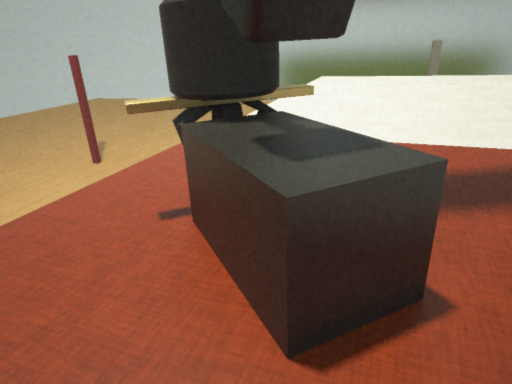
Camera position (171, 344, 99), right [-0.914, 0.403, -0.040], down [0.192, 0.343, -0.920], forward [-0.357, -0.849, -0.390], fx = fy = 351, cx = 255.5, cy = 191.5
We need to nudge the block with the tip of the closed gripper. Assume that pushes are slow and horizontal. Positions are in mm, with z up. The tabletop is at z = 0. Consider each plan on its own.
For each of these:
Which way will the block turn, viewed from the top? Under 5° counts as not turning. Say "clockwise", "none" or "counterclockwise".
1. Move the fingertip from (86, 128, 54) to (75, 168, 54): clockwise
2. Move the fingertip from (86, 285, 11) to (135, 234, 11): clockwise
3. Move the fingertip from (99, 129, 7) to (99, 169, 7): none
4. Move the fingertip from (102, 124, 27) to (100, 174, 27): none
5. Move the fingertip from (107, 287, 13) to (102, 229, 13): none
